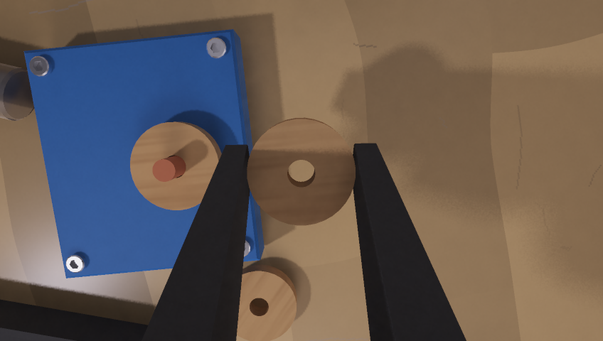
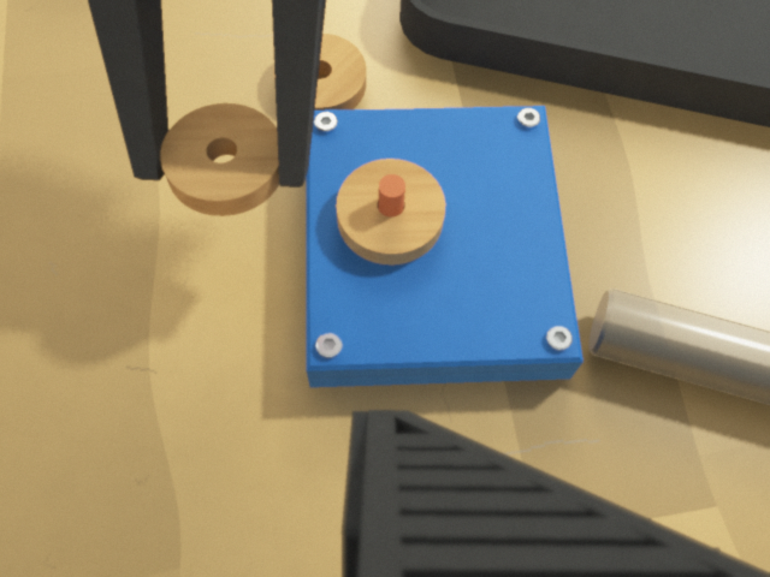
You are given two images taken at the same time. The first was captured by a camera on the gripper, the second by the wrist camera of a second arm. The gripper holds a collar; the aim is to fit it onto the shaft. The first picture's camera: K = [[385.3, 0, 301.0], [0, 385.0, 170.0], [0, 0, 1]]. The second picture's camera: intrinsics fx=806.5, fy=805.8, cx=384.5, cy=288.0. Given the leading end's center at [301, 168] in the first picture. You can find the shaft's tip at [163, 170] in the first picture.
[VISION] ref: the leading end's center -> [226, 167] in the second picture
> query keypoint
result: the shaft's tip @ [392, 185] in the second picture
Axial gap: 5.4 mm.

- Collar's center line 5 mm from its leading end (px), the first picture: [301, 172]
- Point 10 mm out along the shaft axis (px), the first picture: [149, 175]
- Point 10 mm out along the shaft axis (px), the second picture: [393, 162]
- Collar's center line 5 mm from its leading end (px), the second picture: [222, 154]
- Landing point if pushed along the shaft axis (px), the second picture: [229, 179]
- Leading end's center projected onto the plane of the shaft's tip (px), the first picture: [301, 166]
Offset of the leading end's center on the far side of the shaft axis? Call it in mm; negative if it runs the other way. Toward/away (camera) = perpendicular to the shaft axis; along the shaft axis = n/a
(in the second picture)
6.3
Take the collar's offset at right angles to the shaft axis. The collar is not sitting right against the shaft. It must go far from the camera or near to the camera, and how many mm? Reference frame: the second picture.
Near to the camera, by 6.3 mm.
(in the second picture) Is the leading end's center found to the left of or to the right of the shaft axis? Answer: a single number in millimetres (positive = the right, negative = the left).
-37.9
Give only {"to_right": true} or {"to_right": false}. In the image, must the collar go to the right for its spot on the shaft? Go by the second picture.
{"to_right": true}
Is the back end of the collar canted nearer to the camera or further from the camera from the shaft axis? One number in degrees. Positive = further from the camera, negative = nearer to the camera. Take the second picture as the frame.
3.3
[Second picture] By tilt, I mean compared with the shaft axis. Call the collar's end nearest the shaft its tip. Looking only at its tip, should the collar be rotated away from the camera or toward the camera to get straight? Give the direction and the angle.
Away from the camera, 3.3°
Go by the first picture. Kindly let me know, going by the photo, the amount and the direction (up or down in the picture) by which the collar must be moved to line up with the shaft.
Down, 1.2 mm
